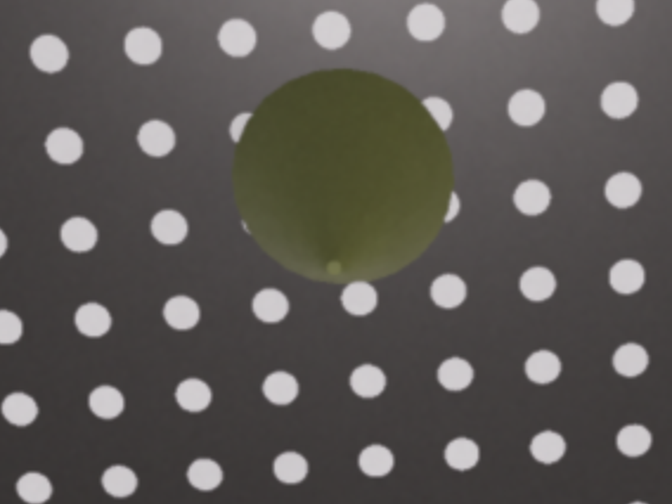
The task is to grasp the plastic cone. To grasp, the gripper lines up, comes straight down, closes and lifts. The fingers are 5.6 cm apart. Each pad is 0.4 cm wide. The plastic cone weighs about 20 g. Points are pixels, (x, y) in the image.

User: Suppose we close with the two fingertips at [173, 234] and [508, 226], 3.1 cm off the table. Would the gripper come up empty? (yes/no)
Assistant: no
